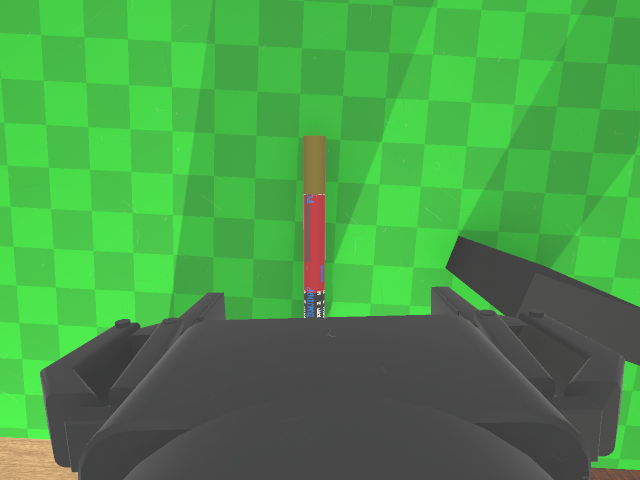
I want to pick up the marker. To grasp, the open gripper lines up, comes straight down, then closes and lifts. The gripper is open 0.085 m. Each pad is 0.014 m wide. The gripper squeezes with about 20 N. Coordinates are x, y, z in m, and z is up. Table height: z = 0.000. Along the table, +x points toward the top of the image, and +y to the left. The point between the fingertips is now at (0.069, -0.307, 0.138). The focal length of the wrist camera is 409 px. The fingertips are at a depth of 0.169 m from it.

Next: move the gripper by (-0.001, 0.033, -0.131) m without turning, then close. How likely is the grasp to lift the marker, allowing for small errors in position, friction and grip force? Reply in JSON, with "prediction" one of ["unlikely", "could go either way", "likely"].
{"prediction": "could go either way"}
